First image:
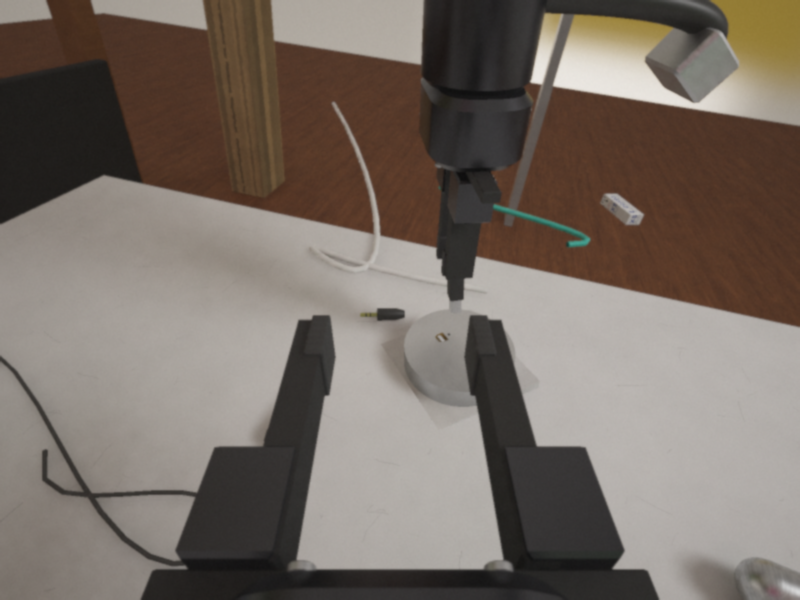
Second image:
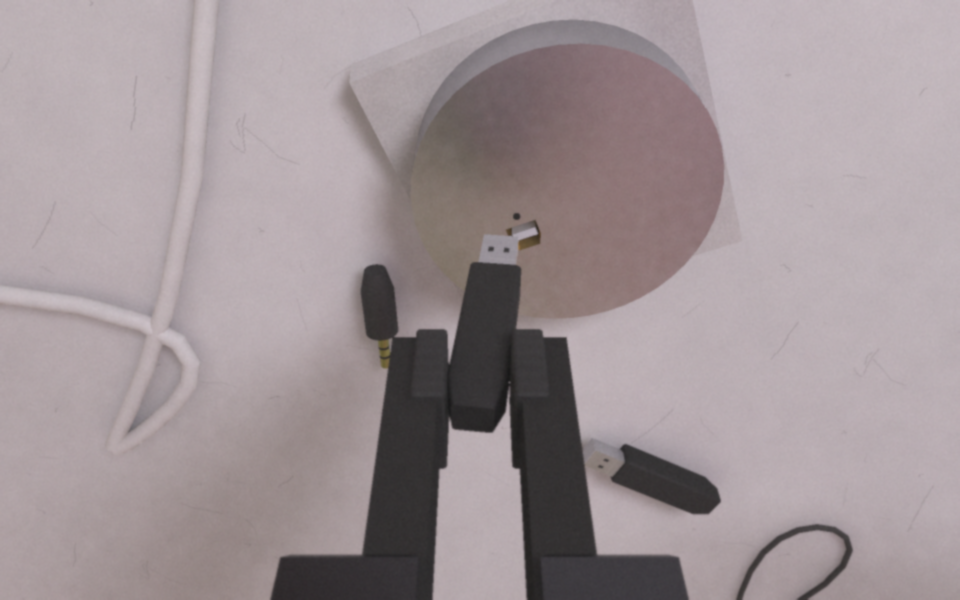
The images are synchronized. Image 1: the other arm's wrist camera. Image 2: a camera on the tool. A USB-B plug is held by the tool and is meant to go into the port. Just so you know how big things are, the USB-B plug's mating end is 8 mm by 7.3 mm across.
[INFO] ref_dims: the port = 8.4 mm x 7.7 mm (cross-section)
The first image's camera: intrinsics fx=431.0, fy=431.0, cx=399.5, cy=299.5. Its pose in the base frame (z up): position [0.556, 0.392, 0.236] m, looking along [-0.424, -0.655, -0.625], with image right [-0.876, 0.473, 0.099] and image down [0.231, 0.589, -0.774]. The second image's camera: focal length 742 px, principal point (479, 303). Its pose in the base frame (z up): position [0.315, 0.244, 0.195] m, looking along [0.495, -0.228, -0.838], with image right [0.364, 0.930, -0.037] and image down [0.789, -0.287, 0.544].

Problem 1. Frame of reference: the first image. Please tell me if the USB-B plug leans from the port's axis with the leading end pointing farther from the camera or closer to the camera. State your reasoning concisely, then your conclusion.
If it were straight, the USB-B plug would be seen about 47° from end-on
It's seen about 53° from end-on
Its tail end leans 53 - 47 = 6° farther from the camera, so its leading end points closer to the camera
Final answer: Closer
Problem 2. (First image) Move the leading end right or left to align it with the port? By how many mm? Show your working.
Leading end at (454, 310), port at (441, 337)
Gap along the axis ≈ 19.8 mm
Pushed straight in, it lands at (452, 329)
Its miss has a component of 10.2 px right
Scale that way ≈ 1.36 px/mm
Offset = 10.2 / 1.36 = 7.5 mm
Final answer: Left, 7.5 mm
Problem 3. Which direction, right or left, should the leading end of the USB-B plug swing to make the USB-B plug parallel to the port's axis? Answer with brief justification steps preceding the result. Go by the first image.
Leading end at (454, 310)
20 mm back along its center line: (455, 287)
If it were straight, that would be at (457, 289)
The difference has a component of 2.4 px left
At about 1.47 px/mm, that's 2.4 / 1.47 = 1.6 mm
Its tail end leans asin(1.6 / 20) = 5° that way, so its leading end points right
Final answer: Left
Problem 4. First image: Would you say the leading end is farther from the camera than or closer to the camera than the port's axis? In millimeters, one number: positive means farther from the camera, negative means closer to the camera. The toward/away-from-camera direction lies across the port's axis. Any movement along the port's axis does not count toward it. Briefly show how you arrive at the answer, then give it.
The first image: leading end at (454, 310), port at (441, 337)
The second image: leading end at (501, 247), port at (525, 236)
Let g be the gap along the axis, d the offset away from the first image's camera, and s the offset to the right in the first image
s ≈ 7.4 mm
In the first image it looks 20.4 mm out along the axis: 0.69 g + 0.72 d - 0.01 s = 20.4
In the second image it looks -5.9 mm across the axis (right is positive): -0.92 d + 0.38 s = -5.9
Solving: g = 19.8 mm, d = 9.5 mm
Final answer: 9.5
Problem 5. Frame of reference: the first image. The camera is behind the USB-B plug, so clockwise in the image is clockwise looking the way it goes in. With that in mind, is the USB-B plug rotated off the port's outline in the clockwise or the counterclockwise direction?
It's rotated off in the clockwise direction.
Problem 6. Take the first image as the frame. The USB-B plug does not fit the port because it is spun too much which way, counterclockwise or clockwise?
clockwise
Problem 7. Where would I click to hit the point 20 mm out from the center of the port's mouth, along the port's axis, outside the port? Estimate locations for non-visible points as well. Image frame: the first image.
(443, 318)
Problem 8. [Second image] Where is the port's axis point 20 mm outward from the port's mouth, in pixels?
(529, 281)
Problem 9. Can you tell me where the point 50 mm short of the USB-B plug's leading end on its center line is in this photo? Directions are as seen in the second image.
(474, 409)
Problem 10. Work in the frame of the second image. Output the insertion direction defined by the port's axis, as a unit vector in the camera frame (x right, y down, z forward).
[0.00, -0.62, 0.78]
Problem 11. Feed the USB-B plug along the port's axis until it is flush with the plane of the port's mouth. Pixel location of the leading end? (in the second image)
(499, 203)
